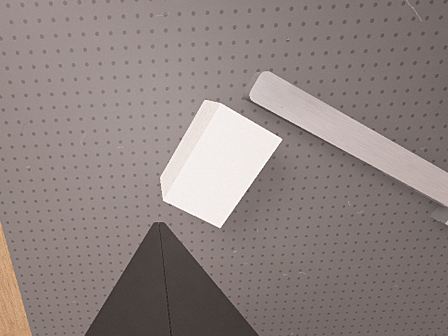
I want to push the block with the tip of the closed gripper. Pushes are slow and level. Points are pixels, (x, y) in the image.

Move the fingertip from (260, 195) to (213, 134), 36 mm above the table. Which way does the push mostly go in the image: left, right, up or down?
up

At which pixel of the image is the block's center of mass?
(212, 161)

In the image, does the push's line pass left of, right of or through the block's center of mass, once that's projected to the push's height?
Right of it

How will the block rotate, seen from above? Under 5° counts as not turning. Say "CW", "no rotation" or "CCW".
CCW
